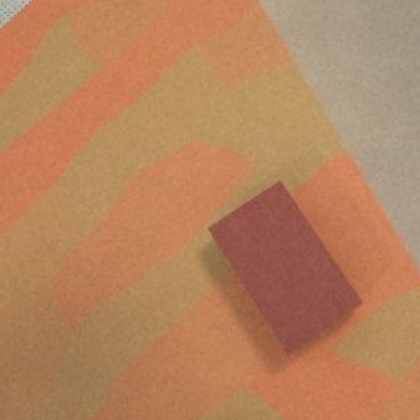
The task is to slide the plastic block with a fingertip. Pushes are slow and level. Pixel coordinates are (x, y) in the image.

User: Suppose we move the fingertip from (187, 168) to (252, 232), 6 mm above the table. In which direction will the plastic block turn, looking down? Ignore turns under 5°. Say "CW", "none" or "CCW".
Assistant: none
